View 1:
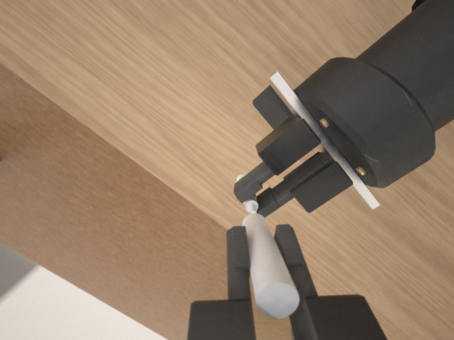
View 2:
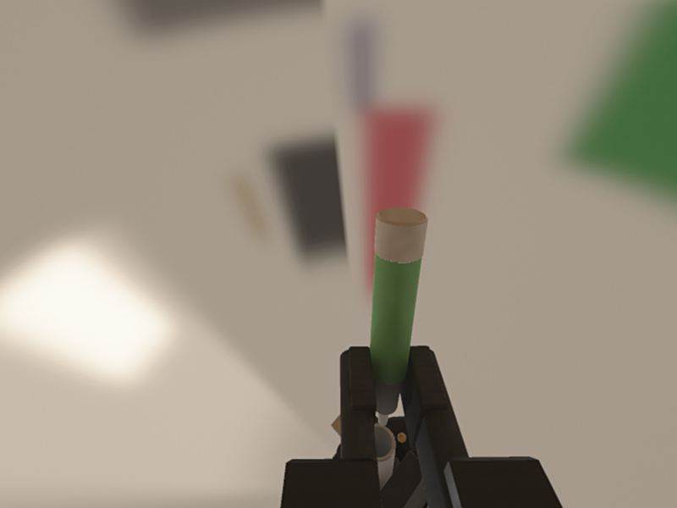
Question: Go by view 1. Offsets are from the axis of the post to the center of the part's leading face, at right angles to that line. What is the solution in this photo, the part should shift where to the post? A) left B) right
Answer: B
